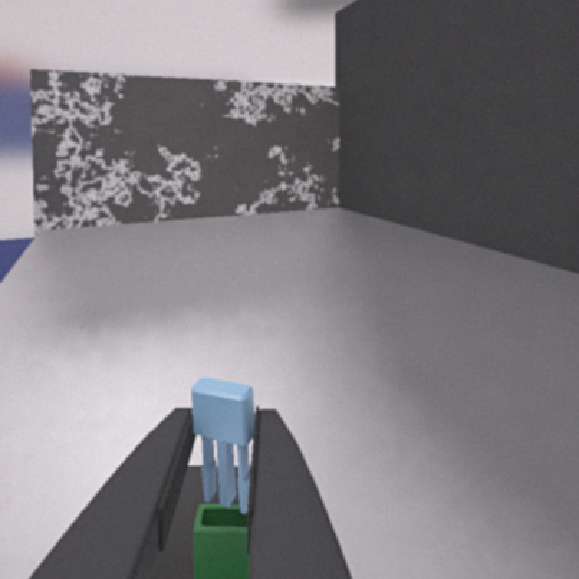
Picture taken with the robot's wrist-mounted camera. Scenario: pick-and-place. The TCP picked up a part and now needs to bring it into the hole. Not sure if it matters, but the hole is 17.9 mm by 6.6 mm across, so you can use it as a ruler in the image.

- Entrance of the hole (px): (228, 517)
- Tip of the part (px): (228, 501)
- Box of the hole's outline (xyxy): [201, 507, 254, 527]
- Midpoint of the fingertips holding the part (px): (226, 421)
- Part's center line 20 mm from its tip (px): (224, 439)
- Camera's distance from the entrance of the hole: 18.0 cm
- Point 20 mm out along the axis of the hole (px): (227, 459)
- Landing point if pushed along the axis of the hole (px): (228, 527)
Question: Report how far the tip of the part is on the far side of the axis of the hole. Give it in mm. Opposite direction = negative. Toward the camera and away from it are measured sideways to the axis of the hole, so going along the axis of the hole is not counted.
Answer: -3.7
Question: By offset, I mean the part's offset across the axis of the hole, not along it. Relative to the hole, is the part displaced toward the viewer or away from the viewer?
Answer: Toward the viewer
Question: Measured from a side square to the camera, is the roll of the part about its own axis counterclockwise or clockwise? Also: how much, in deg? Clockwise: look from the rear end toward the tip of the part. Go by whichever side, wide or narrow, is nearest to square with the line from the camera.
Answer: 31° clockwise
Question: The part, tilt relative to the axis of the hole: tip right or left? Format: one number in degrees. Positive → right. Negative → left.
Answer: 3
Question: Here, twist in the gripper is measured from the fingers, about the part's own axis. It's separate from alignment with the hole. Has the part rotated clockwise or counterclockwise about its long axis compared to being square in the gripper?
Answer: Clockwise
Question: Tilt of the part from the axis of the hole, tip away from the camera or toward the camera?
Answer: Toward
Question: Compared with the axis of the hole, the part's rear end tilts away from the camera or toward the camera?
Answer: Away
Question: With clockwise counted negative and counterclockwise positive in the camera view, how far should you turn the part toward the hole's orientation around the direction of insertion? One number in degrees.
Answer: +21°
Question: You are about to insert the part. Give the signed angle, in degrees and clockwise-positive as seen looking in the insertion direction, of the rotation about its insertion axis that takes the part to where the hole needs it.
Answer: -21°
